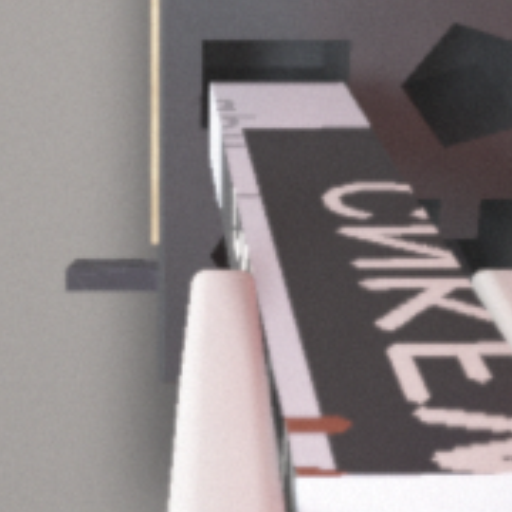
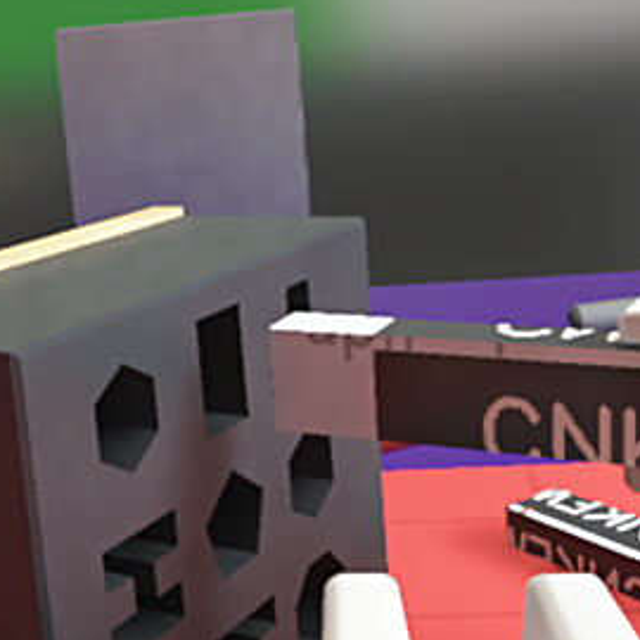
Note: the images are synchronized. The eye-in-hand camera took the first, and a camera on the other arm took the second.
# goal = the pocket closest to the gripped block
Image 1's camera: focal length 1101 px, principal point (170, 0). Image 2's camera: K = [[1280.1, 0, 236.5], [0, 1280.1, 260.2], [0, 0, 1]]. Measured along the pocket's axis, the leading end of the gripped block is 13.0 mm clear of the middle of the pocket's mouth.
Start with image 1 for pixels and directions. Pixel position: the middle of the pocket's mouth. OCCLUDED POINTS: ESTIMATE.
(275, 85)

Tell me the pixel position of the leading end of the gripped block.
(276, 119)

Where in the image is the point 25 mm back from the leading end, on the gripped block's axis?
(302, 187)

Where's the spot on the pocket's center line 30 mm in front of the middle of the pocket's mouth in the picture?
(296, 173)

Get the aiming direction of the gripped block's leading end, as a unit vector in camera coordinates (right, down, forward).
[-0.03, -0.21, 0.98]

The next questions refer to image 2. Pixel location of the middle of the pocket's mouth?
(223, 370)

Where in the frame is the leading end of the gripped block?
(284, 370)

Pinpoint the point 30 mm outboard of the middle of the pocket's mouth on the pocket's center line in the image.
(371, 383)

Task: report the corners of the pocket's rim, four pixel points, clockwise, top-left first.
(195, 320), (238, 302), (248, 417), (206, 441)

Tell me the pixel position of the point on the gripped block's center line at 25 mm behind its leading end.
(419, 381)

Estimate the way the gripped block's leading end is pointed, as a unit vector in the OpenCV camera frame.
[-0.89, -0.03, 0.46]

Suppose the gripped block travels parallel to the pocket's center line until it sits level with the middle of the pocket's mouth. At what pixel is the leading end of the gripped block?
(222, 365)

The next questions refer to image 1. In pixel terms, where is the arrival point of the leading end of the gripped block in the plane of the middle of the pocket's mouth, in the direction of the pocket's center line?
(268, 85)

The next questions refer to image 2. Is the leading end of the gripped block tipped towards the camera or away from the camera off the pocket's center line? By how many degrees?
5 deg towards

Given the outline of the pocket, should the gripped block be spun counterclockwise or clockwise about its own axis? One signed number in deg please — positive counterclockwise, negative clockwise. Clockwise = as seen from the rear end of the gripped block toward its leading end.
0

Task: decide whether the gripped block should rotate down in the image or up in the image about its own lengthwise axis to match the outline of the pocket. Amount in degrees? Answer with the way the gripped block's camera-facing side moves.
0 deg

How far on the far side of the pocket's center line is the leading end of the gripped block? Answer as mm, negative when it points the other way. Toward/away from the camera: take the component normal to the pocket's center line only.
-0.3

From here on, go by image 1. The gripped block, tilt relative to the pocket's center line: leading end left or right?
left

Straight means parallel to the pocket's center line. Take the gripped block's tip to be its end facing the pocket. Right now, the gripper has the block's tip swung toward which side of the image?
Left
